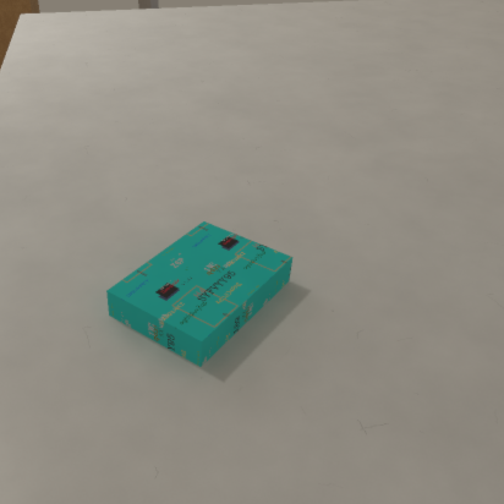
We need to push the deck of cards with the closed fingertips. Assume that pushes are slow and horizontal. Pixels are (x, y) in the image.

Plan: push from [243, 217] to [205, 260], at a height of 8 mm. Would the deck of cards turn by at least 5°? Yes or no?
Yes
